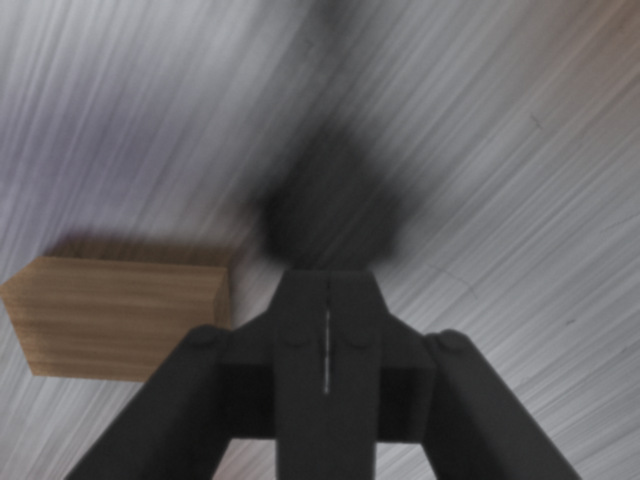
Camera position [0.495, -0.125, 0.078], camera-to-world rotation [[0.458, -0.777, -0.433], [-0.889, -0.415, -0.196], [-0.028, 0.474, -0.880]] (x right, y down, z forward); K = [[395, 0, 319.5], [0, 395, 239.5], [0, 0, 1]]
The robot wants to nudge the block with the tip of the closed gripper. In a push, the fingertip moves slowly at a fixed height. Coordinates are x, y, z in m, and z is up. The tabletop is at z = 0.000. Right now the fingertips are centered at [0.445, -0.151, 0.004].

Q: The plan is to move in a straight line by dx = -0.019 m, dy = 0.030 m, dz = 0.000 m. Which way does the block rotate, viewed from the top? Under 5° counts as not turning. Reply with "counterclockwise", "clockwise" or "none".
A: none

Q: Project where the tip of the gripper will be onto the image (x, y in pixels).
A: [177, 312]

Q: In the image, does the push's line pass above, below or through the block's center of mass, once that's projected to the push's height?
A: Through it

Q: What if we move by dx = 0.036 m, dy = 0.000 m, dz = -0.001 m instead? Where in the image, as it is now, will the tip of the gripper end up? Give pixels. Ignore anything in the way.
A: [413, 172]
